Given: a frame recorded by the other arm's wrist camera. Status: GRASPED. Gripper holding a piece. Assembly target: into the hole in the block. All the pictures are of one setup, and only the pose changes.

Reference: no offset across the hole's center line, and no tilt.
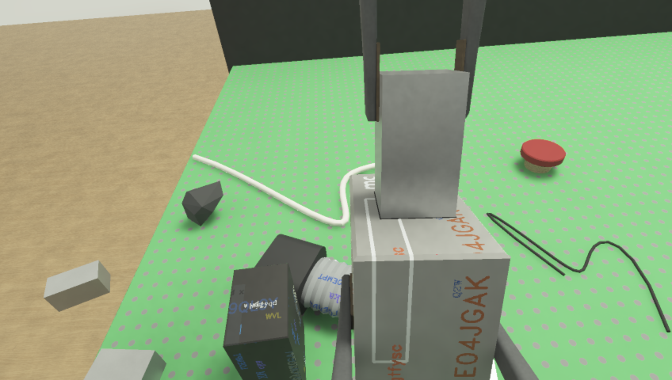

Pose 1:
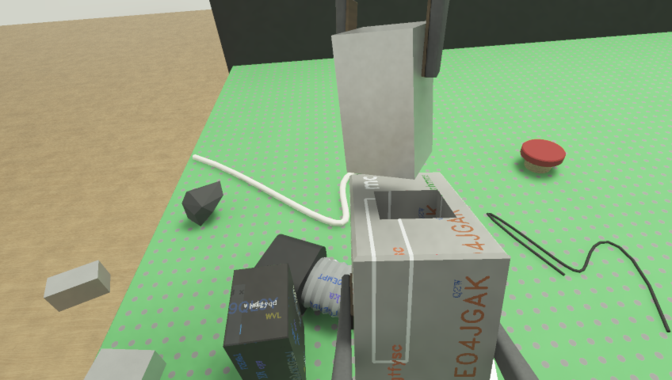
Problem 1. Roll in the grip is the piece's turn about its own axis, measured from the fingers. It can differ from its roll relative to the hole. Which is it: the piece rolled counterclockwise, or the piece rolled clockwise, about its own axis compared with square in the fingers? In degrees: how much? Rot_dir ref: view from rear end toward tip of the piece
0°
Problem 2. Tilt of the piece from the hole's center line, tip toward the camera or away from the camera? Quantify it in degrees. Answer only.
away, 7°
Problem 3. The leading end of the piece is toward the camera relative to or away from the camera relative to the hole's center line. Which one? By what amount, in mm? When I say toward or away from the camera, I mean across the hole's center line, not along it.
away, 5 mm
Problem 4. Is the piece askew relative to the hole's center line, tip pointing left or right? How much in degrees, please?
right, 3°

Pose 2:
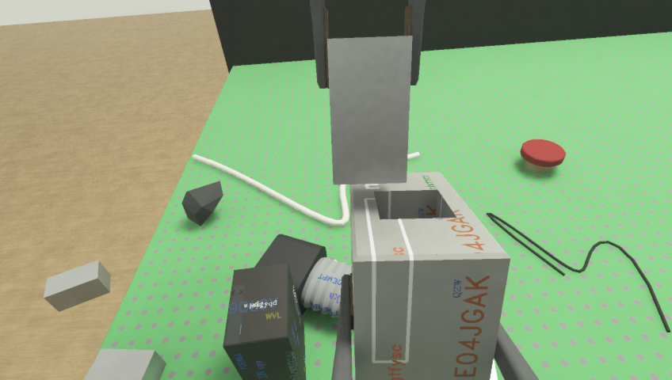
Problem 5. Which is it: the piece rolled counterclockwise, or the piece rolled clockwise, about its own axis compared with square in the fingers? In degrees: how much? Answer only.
0°
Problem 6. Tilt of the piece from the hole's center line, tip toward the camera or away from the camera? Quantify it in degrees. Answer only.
0°
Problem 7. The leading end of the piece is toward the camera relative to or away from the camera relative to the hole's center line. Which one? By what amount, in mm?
away, 3 mm
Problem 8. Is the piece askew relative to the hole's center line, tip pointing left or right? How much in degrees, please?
0°

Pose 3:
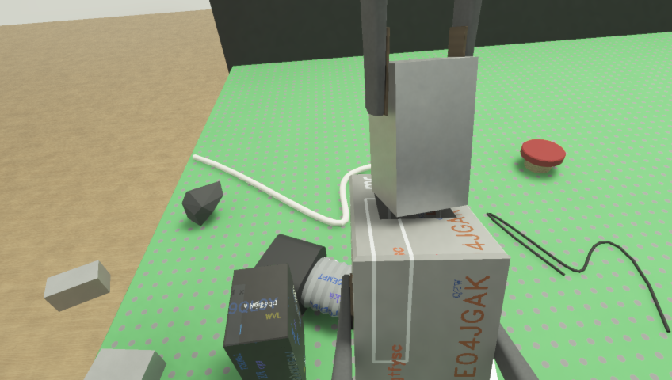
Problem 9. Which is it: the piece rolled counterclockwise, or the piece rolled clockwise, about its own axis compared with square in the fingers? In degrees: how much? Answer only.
clockwise, 12°
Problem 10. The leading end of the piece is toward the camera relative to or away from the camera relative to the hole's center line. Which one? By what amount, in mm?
toward, 3 mm
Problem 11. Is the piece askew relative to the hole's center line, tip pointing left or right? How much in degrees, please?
right, 2°

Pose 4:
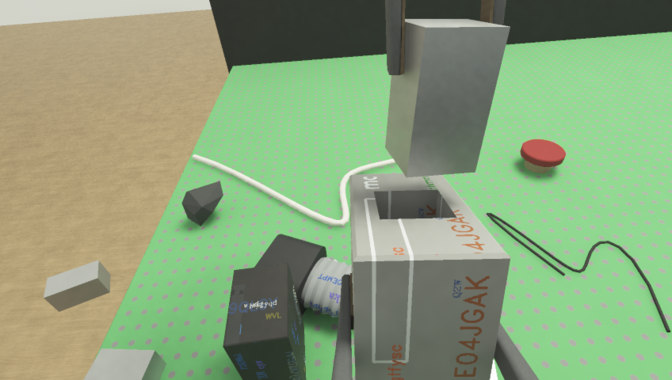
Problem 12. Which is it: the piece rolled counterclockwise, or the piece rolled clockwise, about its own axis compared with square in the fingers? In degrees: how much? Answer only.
counterclockwise, 7°
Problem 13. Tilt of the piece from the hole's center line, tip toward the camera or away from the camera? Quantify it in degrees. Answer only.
away, 9°
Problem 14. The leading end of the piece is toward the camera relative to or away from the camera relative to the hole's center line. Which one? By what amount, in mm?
away, 7 mm
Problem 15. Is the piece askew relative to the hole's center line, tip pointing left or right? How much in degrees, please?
left, 5°

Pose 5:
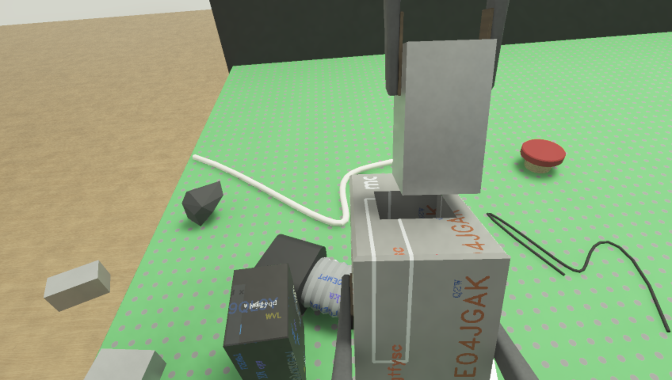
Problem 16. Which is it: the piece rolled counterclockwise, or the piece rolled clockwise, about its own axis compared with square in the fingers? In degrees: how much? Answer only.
0°
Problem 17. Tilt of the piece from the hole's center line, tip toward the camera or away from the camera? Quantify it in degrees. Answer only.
toward, 2°
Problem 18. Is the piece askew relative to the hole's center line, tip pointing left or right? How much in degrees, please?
0°

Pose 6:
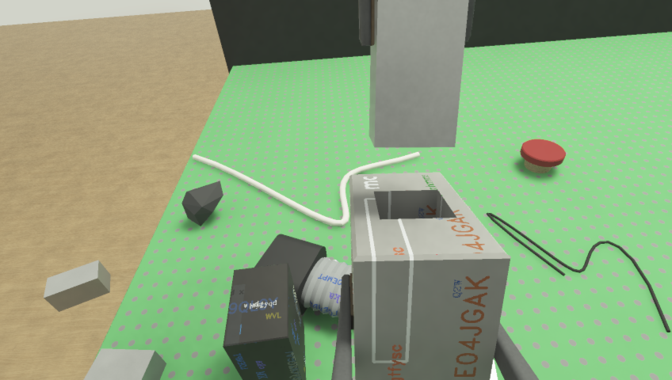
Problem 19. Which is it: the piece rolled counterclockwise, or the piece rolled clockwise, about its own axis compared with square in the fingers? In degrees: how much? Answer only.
0°
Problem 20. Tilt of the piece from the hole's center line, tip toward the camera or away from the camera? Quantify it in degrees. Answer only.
toward, 4°
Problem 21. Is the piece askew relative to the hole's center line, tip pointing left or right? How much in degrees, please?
left, 1°

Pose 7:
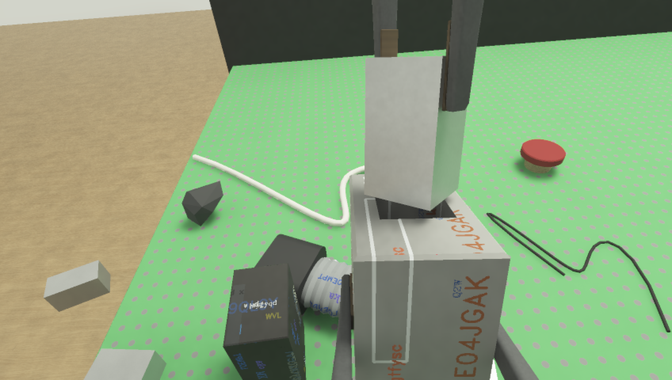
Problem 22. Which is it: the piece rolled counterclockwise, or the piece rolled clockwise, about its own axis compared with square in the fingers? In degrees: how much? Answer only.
counterclockwise, 23°
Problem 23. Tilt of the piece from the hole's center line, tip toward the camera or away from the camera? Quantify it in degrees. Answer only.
toward, 1°
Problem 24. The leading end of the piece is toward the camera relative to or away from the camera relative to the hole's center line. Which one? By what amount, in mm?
0 mm
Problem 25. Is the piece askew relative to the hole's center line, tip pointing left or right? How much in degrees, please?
left, 1°
